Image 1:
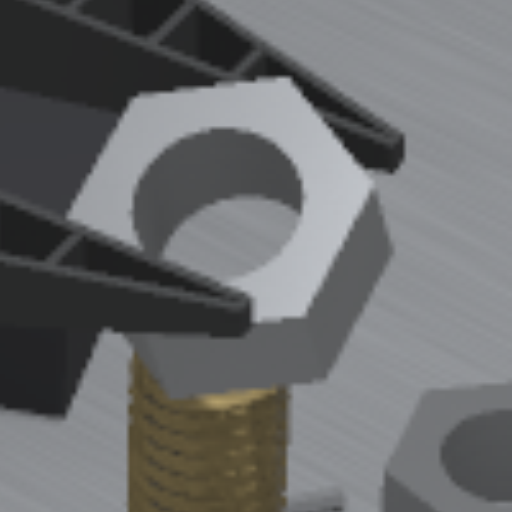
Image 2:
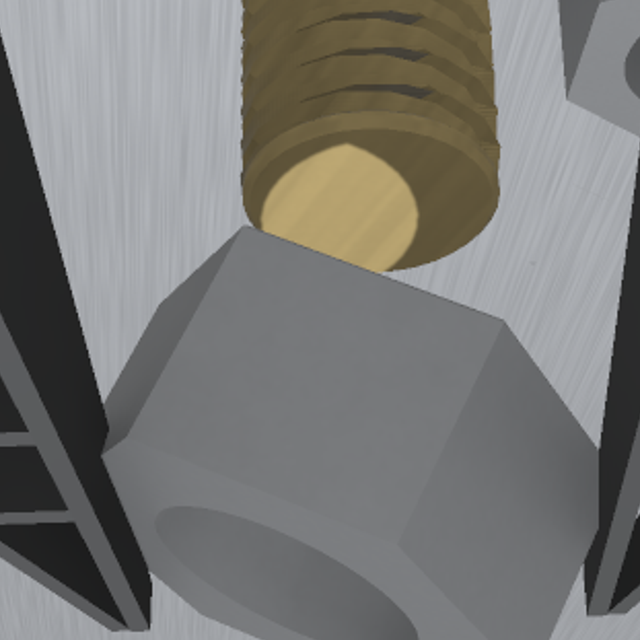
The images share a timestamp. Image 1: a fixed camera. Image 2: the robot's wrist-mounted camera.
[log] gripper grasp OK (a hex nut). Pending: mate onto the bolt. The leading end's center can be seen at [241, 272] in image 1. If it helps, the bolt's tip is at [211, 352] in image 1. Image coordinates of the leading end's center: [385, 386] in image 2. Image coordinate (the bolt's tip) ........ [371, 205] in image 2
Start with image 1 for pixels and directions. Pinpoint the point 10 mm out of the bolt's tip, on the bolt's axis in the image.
[213, 287]
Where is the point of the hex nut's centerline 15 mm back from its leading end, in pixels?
[220, 212]
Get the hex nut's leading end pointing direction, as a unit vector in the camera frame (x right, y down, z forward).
[0.18, 0.53, 0.83]
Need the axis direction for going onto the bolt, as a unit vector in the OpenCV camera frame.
[-0.02, 0.83, 0.56]
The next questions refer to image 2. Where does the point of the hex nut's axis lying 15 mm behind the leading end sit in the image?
[298, 560]
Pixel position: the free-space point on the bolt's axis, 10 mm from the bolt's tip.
[374, 321]
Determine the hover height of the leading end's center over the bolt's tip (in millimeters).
13.5 mm
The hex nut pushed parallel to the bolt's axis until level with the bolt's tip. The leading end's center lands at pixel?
[380, 231]
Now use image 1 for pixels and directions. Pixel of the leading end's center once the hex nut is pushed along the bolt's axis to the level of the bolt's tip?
[238, 359]
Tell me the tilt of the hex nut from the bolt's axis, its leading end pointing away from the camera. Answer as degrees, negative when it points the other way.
24
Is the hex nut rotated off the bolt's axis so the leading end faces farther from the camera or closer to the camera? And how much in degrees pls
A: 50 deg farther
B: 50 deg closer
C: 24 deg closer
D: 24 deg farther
D
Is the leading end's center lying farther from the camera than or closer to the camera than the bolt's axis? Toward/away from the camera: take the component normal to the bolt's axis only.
closer
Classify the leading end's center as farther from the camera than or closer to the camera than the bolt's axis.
closer
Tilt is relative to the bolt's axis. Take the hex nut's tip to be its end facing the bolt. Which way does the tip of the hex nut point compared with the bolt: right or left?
Right
